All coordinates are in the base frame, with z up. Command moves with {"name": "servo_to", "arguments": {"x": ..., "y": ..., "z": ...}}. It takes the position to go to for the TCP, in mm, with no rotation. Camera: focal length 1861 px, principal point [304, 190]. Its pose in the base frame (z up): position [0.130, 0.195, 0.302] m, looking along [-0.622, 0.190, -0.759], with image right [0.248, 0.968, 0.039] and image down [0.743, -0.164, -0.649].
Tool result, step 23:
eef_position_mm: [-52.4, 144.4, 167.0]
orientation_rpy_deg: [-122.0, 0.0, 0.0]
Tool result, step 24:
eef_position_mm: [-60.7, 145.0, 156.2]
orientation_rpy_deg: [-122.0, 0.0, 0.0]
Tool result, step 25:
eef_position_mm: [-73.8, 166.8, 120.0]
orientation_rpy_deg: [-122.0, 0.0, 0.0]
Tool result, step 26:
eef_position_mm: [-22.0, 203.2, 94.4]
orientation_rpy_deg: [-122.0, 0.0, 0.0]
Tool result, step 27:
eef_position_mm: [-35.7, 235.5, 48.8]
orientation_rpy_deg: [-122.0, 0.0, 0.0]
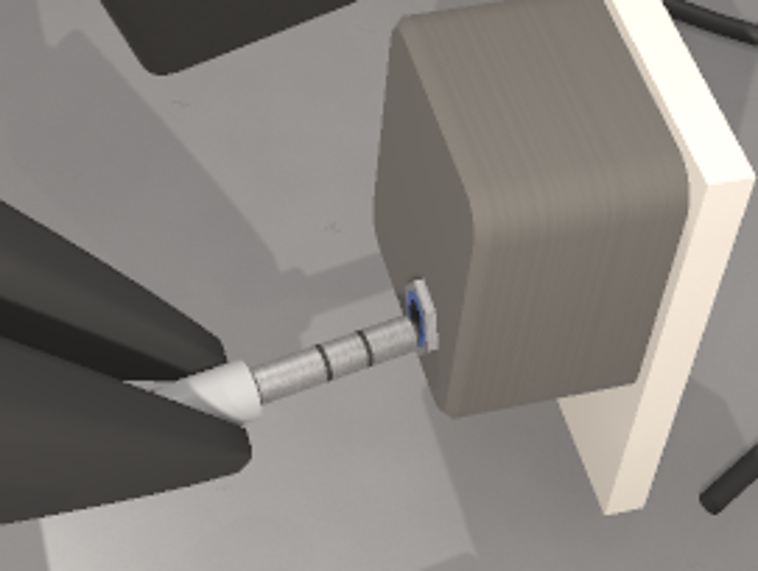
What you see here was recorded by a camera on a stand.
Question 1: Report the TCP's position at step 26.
[-22.0, 203.2, 94.4]

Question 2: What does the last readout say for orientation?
[-122.0, 0.0, 0.0]

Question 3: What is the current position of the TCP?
[-35.7, 235.5, 48.8]

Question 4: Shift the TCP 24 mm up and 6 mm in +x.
{"name": "servo_to", "arguments": {"x": -29.7, "y": 235.5, "z": 72.8}}
